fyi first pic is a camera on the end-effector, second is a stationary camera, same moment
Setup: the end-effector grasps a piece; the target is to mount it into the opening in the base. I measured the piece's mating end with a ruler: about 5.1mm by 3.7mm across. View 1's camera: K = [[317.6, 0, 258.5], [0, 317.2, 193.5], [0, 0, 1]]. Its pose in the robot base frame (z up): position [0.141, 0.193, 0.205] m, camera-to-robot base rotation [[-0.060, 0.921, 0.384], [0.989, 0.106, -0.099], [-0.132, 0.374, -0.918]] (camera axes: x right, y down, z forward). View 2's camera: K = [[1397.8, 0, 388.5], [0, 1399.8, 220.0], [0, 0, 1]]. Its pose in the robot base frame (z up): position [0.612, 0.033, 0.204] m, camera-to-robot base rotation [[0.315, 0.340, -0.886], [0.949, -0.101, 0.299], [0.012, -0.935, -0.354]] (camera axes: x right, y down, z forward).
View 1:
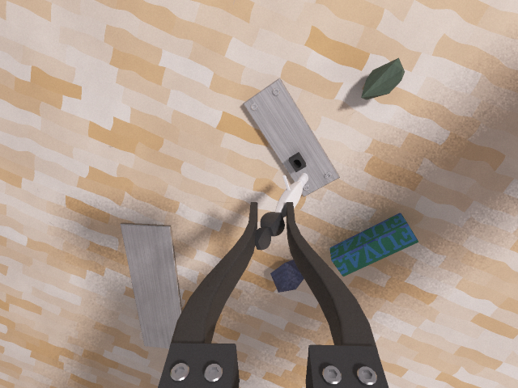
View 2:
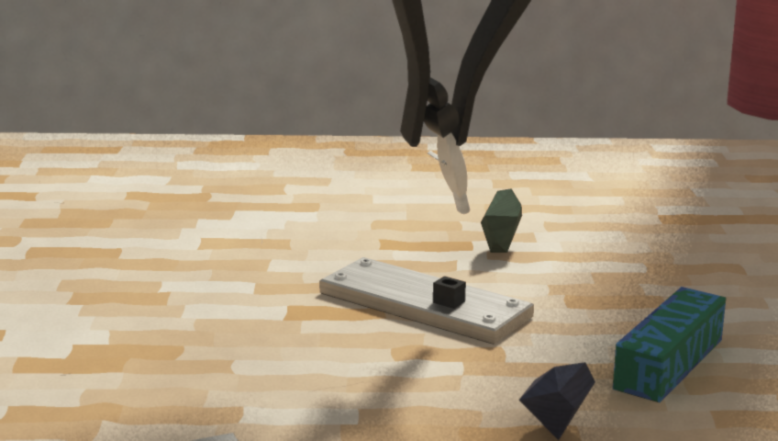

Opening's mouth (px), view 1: (297, 163)
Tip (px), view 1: (305, 176)
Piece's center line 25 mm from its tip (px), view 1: (286, 203)
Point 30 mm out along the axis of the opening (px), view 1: (296, 179)
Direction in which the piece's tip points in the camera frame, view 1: [0.46, -0.56, 0.69]
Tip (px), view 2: (463, 209)
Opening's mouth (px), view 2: (449, 282)
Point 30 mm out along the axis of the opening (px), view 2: (452, 200)
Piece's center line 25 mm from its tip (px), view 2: (450, 155)
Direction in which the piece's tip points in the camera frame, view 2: [0.21, 0.71, 0.67]
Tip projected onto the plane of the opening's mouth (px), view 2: (461, 279)
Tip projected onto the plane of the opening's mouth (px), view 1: (304, 163)
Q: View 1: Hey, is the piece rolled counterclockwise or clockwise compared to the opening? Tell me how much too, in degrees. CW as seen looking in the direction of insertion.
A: Unclear from this view: somewhere between 30 degrees clockwise and 2 degrees clockwise. I'd look again from closer, or from another side.
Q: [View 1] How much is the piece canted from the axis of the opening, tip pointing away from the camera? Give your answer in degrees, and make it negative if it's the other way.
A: -16
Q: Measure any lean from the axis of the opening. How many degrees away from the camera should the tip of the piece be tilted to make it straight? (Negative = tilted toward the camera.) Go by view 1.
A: 16°
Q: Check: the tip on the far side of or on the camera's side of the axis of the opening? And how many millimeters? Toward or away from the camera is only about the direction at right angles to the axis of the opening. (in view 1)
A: 0.5 mm to the camera's side
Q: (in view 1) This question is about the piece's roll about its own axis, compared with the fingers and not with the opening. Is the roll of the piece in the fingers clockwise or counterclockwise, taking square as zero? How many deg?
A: Unclear from this view: somewhere between 3 degrees counterclockwise and 32 degrees counterclockwise. A closer look or another angle would help.
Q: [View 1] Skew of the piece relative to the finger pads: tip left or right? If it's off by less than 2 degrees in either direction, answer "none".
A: Right
